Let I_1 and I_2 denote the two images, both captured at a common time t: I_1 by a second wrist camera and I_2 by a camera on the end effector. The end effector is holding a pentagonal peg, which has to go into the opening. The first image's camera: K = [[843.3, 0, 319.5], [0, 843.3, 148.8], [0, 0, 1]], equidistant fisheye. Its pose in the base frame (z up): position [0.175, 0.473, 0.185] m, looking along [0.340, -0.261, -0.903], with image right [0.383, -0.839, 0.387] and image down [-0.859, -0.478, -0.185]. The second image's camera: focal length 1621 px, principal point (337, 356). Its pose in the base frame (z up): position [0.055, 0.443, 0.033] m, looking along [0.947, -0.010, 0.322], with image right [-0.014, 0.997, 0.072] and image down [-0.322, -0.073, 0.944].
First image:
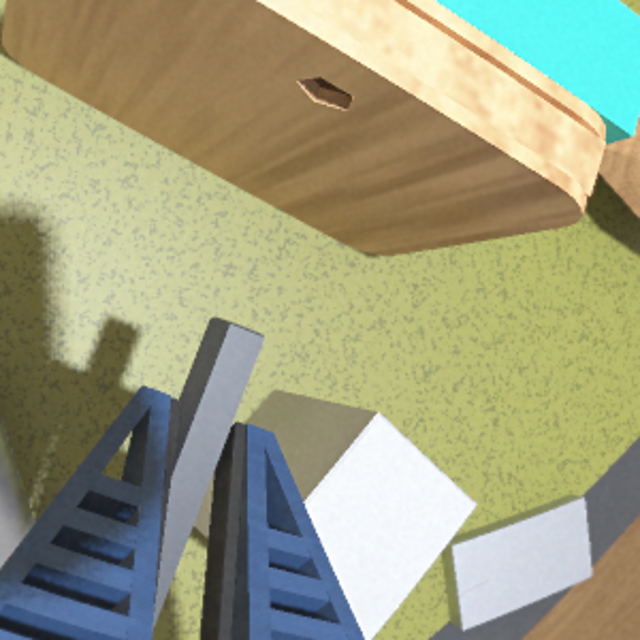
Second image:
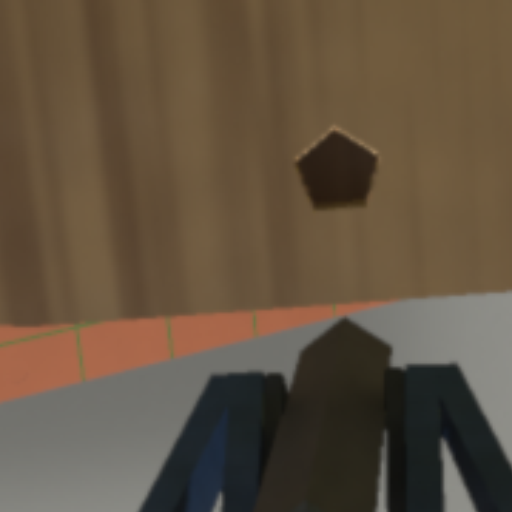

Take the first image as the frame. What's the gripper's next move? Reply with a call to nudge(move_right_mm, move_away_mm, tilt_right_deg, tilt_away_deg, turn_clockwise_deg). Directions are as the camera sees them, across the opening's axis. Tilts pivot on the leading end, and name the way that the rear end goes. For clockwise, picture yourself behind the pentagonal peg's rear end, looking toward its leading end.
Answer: nudge(-2.5, 7.8, -3, -4, 0)
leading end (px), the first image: (241, 326)
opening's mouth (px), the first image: (326, 93)
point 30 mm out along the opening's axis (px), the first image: (245, 271)
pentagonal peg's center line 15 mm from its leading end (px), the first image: (200, 433)
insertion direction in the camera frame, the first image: [0.38, -0.86, 0.34]
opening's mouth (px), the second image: (337, 172)
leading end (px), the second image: (347, 361)
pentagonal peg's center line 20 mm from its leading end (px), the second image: (333, 437)
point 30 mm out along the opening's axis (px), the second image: (342, 244)
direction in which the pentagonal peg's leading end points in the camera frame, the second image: [0.06, -0.28, 0.96]
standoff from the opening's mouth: 38.4 mm
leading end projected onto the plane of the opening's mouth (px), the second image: (340, 247)
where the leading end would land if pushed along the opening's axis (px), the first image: (350, 80)
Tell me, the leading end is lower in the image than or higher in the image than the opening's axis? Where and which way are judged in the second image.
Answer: lower
